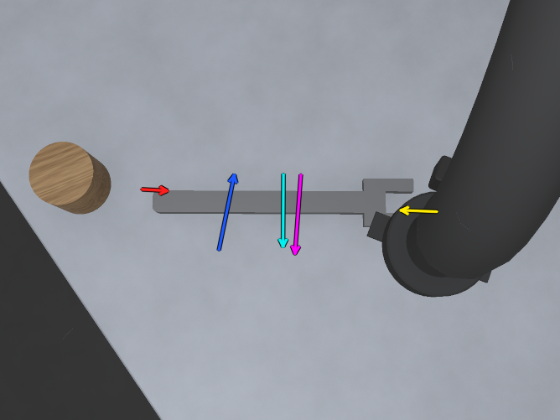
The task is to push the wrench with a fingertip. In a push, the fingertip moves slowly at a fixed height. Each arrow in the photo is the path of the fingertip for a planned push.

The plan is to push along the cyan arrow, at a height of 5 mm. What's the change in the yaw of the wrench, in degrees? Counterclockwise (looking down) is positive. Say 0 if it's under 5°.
29

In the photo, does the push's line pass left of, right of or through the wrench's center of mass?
Left of it

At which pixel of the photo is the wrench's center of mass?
[295, 202]

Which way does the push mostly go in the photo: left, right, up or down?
down

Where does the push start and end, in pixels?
From [283, 174] to [283, 246]
